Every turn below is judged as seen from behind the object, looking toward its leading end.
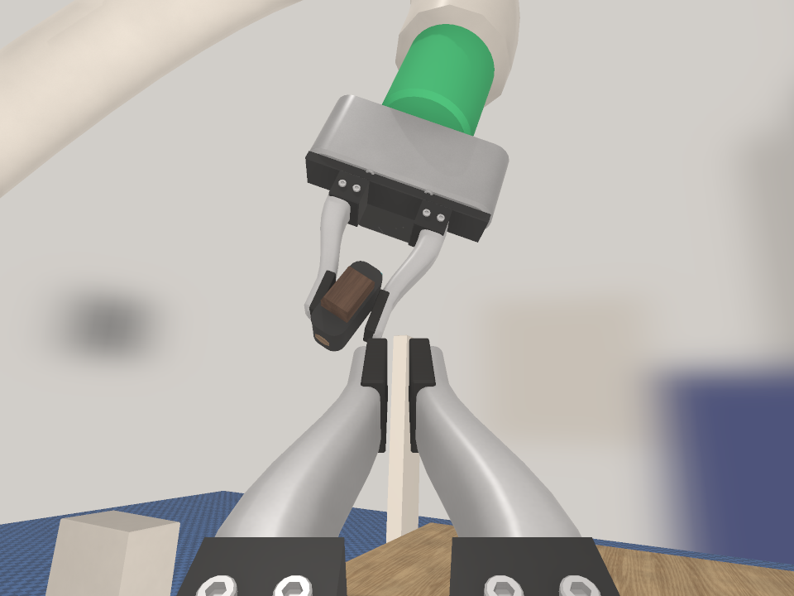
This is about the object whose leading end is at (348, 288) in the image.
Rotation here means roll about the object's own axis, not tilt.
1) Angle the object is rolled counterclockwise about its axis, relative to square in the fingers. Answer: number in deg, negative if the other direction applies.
14

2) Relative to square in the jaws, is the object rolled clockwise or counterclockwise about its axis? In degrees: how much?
counterclockwise, 14°

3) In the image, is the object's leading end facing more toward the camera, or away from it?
toward
